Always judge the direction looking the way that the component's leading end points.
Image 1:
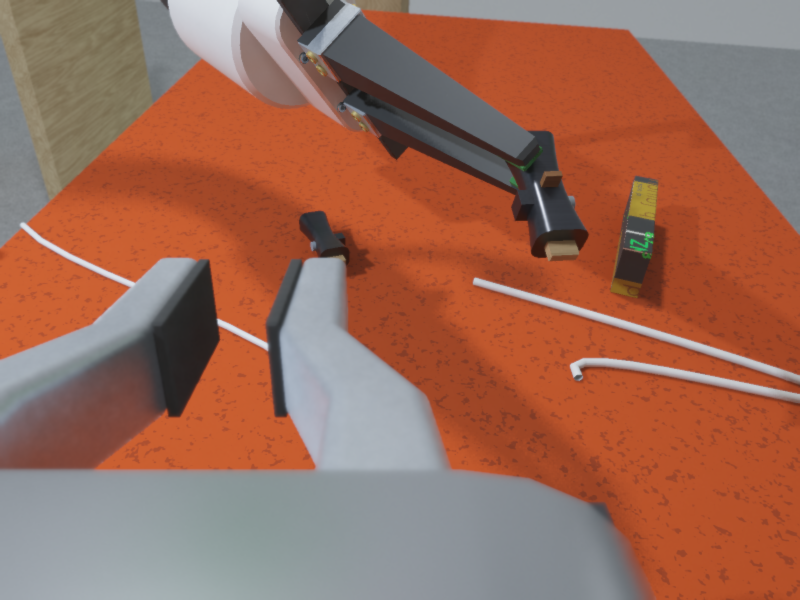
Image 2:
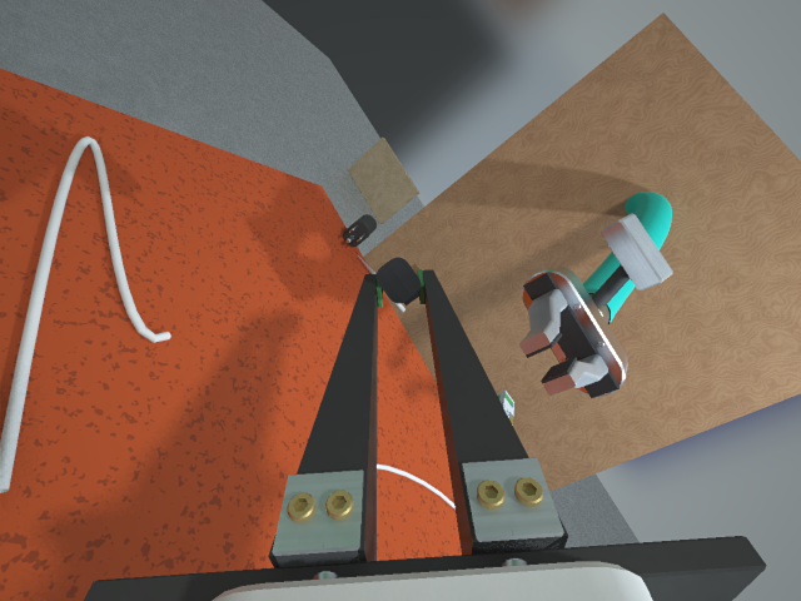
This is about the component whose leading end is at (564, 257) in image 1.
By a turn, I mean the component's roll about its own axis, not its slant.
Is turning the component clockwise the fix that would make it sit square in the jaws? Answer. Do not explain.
Yes
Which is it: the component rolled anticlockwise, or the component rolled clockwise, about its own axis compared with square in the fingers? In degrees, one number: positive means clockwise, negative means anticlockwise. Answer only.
-32
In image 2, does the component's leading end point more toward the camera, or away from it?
Away
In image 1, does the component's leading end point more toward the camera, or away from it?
Toward
